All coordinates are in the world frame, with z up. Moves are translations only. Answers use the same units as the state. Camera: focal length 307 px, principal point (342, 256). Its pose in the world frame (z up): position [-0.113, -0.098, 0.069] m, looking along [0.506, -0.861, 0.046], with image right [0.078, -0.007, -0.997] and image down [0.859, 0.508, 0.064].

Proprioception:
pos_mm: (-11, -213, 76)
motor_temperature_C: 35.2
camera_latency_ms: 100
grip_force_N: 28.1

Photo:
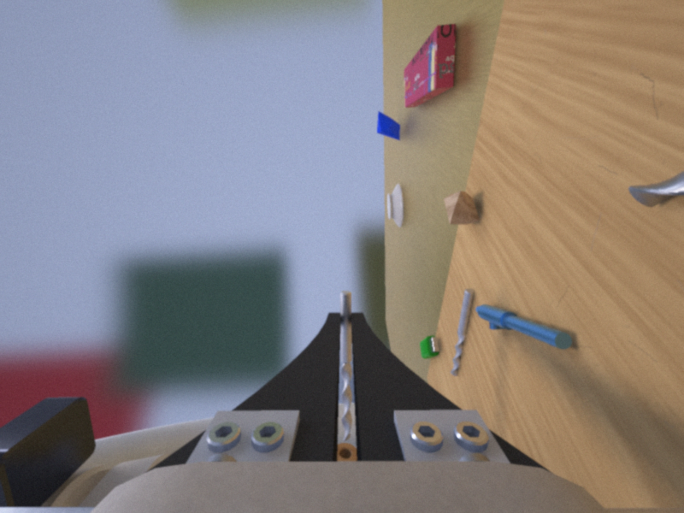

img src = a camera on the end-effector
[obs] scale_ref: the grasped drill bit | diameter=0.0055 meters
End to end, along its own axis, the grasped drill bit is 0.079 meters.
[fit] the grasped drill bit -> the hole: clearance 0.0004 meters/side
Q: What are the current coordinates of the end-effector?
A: (-11, -213, 76)
